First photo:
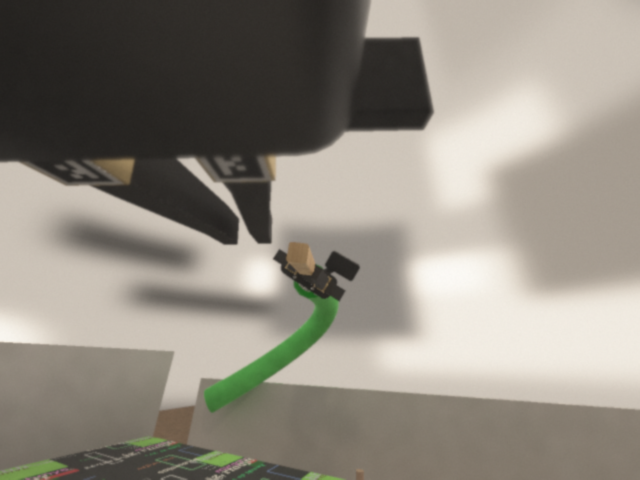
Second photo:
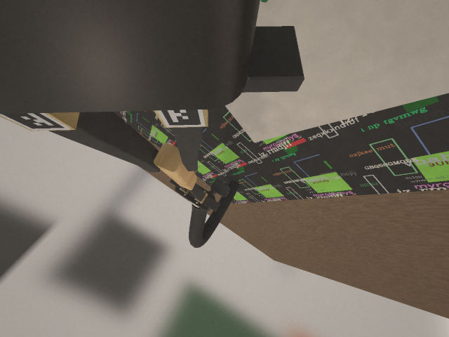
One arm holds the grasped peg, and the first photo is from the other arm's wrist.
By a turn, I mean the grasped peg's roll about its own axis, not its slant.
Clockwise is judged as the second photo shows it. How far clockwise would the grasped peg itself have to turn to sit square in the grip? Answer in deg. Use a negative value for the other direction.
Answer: -25
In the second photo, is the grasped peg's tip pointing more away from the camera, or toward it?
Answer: away
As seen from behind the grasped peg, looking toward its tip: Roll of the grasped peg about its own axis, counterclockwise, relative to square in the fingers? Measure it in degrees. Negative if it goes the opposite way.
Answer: -25
